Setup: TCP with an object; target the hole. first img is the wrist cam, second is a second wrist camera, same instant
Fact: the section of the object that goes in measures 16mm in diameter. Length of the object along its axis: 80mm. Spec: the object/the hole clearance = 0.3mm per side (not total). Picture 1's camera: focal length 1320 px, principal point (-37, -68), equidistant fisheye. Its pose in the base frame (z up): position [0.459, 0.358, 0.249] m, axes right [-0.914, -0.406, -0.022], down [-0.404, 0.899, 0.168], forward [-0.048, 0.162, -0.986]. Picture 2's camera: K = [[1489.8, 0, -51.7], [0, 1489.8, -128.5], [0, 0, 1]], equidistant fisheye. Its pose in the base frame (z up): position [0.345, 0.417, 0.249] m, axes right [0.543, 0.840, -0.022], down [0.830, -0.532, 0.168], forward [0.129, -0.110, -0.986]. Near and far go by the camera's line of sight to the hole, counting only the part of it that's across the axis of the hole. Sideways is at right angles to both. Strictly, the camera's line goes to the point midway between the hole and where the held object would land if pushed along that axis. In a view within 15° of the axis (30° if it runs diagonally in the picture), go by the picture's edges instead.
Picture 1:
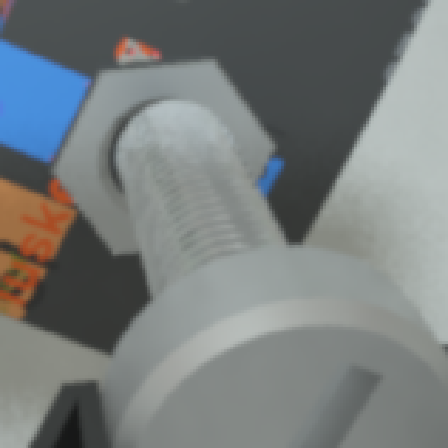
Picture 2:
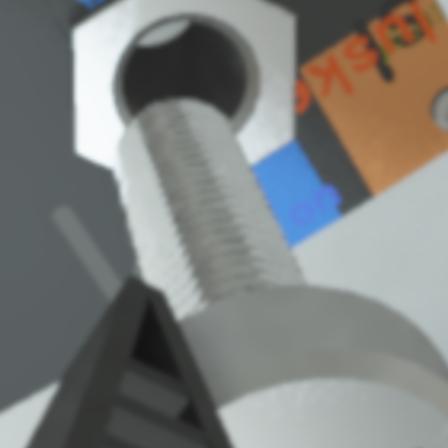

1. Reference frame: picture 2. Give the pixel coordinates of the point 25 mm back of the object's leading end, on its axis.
(205, 240)
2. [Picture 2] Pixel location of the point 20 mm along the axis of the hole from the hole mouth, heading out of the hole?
(208, 139)
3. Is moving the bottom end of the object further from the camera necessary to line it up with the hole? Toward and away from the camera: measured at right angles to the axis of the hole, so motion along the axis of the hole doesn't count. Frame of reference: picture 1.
yes
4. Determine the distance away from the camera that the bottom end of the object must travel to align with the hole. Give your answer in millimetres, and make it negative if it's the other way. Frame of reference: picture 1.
5.5
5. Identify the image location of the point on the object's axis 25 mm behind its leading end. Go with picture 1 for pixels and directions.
(200, 220)
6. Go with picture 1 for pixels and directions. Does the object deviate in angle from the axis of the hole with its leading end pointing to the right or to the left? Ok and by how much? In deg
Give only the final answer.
0°
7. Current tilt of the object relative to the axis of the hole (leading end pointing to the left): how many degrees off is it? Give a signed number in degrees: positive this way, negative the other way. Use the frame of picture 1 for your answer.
0
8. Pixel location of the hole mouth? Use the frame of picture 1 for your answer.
(164, 160)
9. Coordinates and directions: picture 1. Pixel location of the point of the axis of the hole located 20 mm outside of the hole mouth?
(183, 210)
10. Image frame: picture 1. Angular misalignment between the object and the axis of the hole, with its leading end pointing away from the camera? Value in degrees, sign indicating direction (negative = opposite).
0
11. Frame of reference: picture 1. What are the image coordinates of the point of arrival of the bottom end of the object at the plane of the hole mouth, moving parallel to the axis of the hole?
(162, 123)
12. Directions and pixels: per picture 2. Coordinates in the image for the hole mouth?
(186, 86)
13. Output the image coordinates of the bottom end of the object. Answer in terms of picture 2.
(176, 157)
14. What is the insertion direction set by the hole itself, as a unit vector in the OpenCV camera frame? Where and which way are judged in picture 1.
[0.02, -0.17, 0.99]
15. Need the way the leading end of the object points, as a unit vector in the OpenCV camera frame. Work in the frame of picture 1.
[0.02, -0.17, 0.99]
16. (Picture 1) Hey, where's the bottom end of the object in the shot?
(173, 151)
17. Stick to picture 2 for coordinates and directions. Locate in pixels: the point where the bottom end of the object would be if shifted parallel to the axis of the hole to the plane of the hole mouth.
(164, 124)
